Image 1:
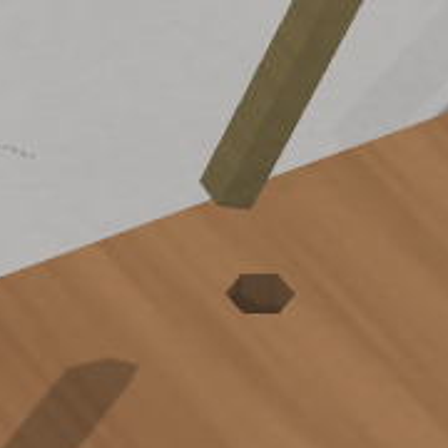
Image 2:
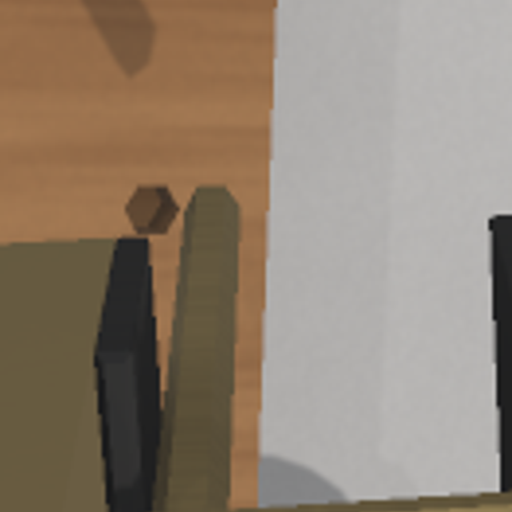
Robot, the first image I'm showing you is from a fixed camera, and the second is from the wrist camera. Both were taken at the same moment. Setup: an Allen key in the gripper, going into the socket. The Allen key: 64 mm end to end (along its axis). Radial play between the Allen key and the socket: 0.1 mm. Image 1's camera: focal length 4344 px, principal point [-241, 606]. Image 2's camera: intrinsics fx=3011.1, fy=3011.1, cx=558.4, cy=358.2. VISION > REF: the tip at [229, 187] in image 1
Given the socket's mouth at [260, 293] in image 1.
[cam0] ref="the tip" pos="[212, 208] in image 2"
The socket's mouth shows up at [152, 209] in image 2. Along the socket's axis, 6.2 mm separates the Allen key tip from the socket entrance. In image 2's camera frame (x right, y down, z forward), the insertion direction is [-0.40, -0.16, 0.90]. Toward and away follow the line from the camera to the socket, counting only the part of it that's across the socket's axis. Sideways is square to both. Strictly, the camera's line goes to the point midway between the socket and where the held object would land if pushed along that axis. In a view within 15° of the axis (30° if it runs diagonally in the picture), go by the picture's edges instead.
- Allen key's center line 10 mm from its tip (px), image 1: [290, 71]
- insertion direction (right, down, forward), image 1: [0.04, 0.70, 0.71]
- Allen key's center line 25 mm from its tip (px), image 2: [204, 317]
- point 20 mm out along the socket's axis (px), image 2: [244, 249]
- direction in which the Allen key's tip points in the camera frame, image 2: [-0.09, -0.29, 0.95]
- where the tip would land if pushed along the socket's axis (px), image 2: [185, 197]
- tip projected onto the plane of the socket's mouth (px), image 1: [225, 275]
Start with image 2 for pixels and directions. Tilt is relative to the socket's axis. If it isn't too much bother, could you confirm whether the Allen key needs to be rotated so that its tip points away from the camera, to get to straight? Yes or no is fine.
No
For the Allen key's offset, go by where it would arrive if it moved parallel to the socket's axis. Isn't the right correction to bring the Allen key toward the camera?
Yes
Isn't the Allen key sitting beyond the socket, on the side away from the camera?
Yes
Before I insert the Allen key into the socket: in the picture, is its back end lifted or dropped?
Dropped
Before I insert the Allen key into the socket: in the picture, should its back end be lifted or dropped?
Lifted
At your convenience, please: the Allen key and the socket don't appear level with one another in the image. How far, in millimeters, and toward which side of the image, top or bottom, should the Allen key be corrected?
Toward the bottom, 1.6 mm
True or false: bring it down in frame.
True
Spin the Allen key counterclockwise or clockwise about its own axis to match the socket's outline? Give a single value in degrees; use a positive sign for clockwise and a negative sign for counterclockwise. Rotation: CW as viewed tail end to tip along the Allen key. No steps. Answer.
7
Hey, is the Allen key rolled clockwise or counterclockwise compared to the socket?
counterclockwise
